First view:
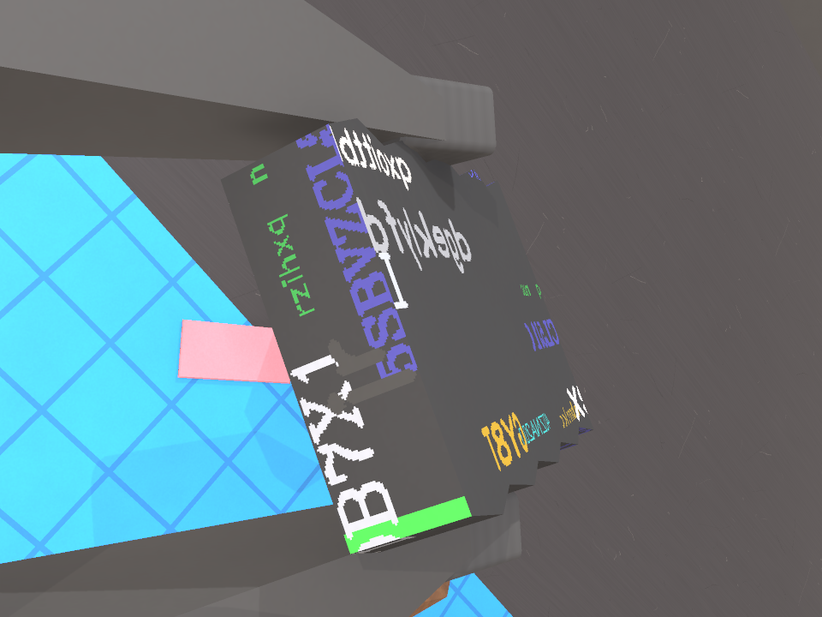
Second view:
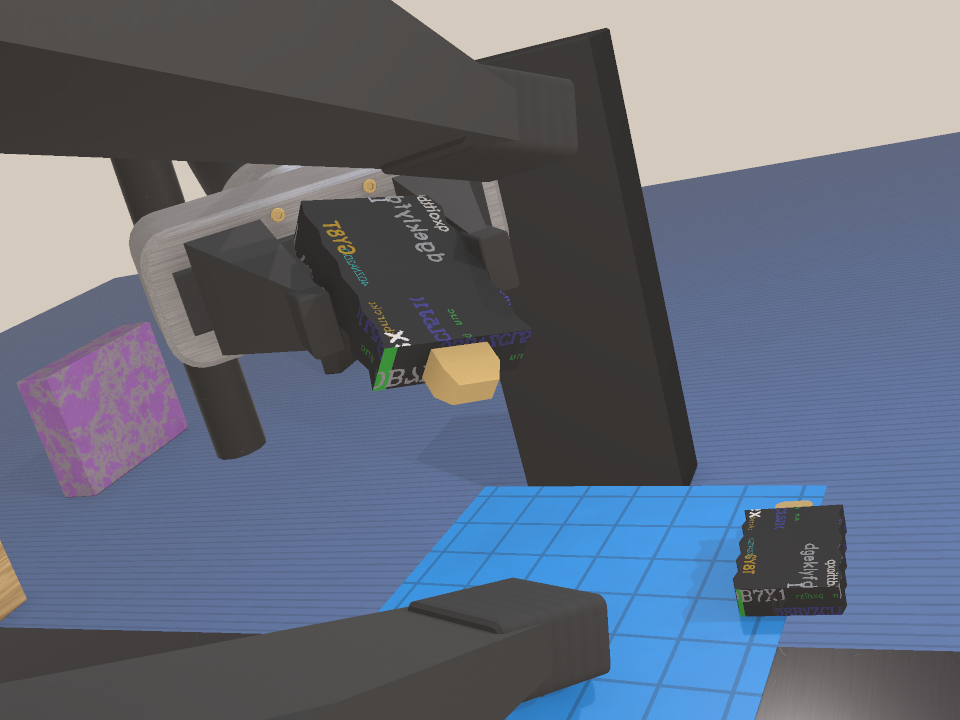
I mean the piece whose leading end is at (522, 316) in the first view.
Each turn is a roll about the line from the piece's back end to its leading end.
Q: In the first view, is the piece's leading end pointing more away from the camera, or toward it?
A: Away
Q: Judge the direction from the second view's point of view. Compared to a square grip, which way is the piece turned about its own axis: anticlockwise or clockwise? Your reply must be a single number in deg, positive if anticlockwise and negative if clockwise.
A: -18
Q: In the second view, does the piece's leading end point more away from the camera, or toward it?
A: Toward
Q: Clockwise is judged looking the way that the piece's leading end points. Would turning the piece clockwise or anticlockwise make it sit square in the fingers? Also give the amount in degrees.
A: 18 deg clockwise
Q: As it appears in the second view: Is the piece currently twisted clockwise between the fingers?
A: Yes
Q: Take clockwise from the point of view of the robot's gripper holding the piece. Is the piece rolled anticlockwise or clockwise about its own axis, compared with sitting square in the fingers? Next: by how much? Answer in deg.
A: 18 deg anticlockwise
